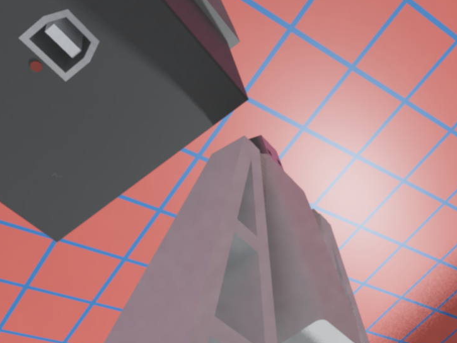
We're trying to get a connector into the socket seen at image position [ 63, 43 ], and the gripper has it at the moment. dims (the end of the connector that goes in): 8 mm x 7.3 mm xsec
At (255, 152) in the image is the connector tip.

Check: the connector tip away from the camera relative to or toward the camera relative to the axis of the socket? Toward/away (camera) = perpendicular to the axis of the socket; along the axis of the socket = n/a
Away

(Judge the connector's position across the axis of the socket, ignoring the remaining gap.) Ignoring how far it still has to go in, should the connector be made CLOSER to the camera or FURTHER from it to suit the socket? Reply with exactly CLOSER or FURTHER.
CLOSER

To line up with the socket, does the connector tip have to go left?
Yes

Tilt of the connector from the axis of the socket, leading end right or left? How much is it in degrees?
0°

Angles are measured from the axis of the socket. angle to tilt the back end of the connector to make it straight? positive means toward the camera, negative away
+2°

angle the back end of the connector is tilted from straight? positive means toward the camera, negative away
-2°

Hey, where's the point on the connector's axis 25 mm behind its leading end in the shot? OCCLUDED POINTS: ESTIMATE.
(281, 229)

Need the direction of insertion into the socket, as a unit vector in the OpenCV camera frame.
[-0.20, -0.61, 0.77]

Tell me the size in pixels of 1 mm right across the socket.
5.8

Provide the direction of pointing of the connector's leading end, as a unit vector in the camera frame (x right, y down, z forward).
[-0.21, -0.64, 0.74]

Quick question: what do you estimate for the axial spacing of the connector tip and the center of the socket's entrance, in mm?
1.3
